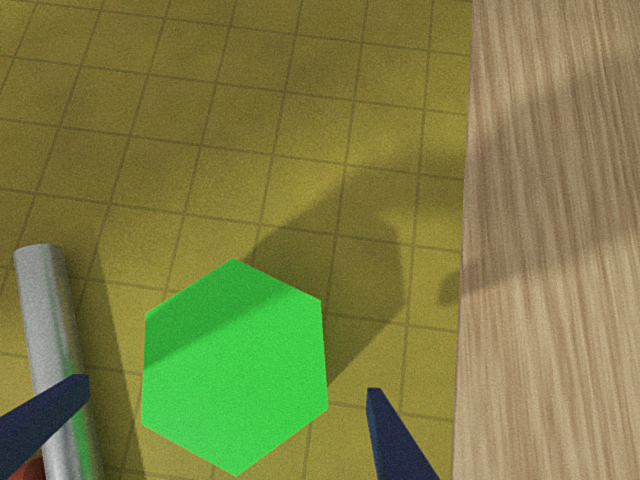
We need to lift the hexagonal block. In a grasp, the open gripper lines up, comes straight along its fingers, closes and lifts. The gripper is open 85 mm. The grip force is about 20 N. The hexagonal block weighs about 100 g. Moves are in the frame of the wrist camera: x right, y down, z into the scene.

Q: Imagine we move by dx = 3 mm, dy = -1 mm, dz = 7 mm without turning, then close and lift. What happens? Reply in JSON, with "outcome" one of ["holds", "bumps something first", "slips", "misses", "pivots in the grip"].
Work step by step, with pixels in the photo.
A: Open fingertips: (112, 375) and (373, 387)
Their height above the table: 36 mm
Way in: clear.
The fingers overlap it by 7 mm from their tips.
Width at the pads: 58 mm
Once gripped, the pads press on it head-on.
Weight: about 100 g
Center of mass: (245, 355)
The pads can hold that.
Answer: {"outcome": "holds"}

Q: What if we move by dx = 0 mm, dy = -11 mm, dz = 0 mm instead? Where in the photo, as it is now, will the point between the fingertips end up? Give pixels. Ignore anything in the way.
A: (227, 356)

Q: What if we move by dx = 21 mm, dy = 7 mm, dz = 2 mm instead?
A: (296, 413)

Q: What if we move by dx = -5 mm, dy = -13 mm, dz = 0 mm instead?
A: (212, 350)

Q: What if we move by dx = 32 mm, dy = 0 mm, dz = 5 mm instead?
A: (330, 386)

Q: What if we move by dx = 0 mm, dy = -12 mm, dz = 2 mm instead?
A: (231, 349)

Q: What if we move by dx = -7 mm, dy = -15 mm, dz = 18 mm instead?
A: (219, 328)
